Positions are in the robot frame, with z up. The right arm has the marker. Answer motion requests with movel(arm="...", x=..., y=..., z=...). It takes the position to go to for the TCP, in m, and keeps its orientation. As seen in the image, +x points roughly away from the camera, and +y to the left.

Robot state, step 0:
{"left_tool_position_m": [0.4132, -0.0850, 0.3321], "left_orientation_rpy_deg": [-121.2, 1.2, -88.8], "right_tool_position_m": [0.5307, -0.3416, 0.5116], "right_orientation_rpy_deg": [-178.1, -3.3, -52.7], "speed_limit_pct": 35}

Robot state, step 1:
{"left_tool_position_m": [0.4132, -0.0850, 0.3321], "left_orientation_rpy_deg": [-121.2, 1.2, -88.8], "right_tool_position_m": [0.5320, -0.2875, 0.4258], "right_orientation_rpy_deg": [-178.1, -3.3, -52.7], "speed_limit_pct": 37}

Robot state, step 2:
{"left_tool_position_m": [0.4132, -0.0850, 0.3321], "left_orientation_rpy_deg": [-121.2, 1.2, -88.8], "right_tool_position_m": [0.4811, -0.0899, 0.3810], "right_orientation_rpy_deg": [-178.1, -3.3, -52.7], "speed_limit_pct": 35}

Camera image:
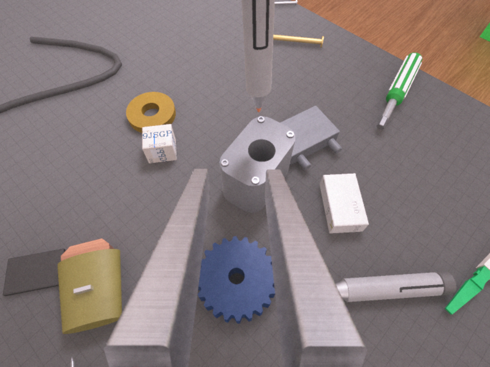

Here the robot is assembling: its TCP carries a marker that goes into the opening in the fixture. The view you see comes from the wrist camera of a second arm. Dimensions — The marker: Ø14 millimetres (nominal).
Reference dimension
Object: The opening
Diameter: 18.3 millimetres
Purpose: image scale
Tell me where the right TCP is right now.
[0.4811, -0.0899, 0.3810]

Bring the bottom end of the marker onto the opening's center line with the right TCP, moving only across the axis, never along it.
movel(arm="right", x=0.4709, y=-0.0929, z=0.3810)

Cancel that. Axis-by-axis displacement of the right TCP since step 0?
[-0.0496, 0.2517, -0.1306]

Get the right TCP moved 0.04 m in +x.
movel(arm="right", x=0.5211, y=-0.0899, z=0.3810)
